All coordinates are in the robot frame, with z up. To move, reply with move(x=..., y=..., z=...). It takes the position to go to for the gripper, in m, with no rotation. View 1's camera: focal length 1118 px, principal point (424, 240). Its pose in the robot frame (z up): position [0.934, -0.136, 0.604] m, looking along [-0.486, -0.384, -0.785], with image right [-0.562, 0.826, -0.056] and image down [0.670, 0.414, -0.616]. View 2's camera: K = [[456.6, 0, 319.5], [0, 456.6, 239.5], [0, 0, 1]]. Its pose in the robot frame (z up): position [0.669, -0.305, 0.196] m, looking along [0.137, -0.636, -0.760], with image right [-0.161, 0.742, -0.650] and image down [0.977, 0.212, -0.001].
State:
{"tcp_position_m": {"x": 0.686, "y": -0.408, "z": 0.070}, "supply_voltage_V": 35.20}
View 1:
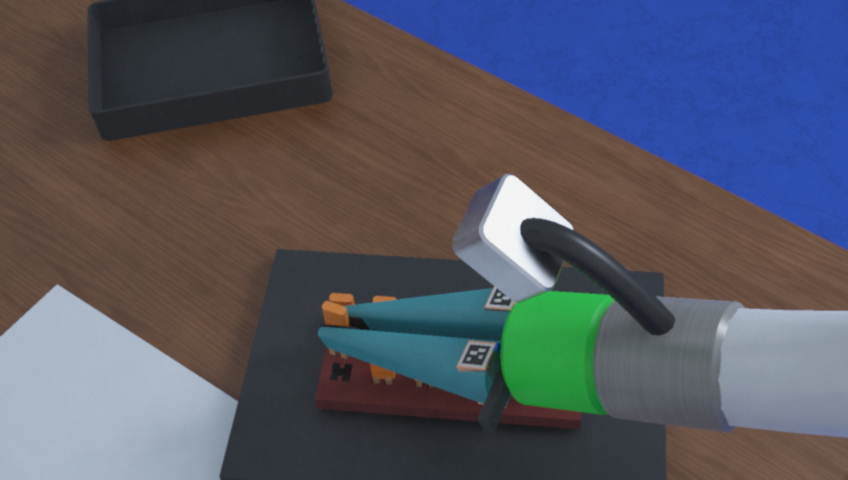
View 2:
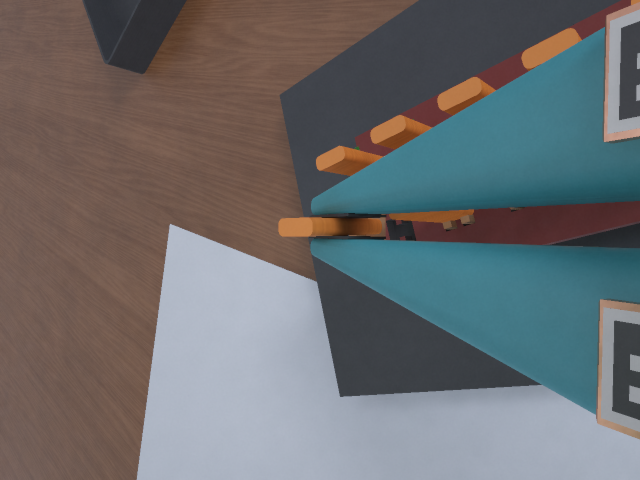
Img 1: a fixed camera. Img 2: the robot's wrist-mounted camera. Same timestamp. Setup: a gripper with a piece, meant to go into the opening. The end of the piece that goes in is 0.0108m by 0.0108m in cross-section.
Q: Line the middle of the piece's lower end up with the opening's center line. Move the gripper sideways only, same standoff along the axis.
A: move(x=0.688, y=-0.411, z=0.070)
